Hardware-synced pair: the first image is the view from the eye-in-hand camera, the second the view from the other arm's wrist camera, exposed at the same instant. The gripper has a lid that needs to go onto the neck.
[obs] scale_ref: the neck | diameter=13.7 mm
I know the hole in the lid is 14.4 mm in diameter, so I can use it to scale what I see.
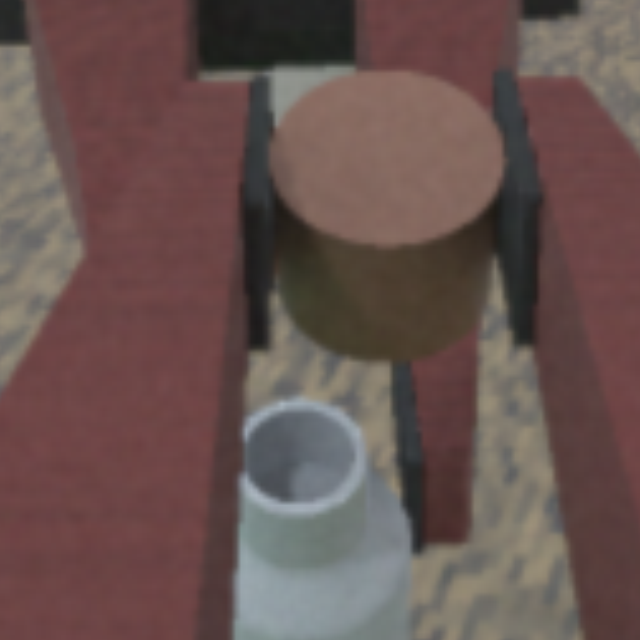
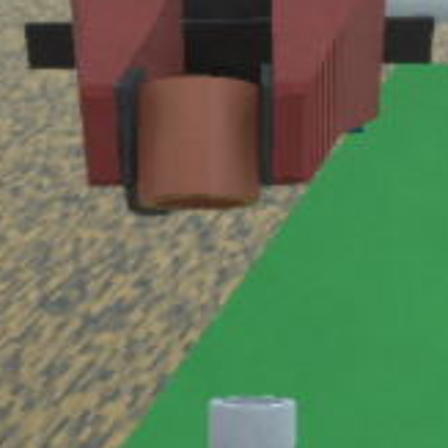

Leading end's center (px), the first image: (384, 276)
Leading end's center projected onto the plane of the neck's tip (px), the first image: (381, 464)
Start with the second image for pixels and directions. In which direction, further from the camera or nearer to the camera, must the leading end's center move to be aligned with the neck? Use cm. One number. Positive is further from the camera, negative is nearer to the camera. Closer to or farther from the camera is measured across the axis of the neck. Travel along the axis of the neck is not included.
-0.2
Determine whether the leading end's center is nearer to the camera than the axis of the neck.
No
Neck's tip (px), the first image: (298, 455)
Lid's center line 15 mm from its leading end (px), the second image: (198, 98)
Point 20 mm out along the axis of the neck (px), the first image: (292, 334)
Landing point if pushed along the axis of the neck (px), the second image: (200, 399)
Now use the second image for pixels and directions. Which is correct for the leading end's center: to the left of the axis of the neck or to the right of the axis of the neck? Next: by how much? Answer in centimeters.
Left, 0.8 cm
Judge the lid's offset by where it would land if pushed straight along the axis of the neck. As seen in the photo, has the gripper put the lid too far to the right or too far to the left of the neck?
It has put it too far to the left.
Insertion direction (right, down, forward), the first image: [0.01, 0.67, 0.74]
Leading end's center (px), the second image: (199, 203)
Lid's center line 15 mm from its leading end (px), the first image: (386, 161)
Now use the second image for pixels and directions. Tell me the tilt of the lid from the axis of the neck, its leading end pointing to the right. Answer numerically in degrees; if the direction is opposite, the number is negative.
0
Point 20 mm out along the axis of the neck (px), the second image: (252, 269)
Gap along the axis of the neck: 3.0 cm
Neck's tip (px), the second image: (252, 401)
